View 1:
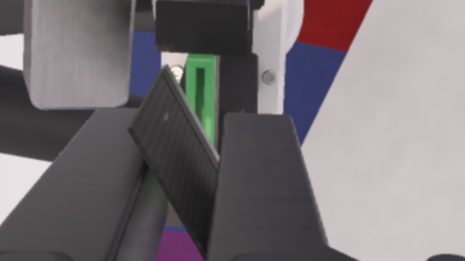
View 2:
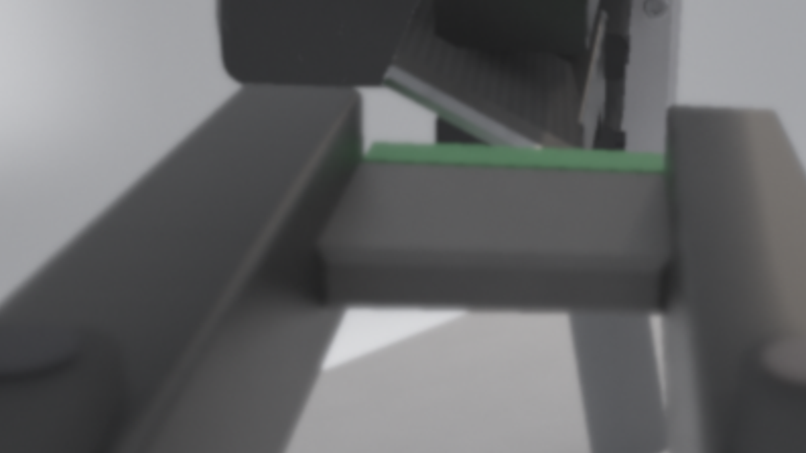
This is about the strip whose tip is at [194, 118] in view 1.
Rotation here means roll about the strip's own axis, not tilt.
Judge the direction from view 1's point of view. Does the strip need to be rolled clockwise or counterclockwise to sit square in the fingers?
clockwise
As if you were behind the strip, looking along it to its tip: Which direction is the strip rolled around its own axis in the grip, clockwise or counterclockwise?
counterclockwise
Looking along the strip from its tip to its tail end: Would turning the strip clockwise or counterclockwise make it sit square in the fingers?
counterclockwise
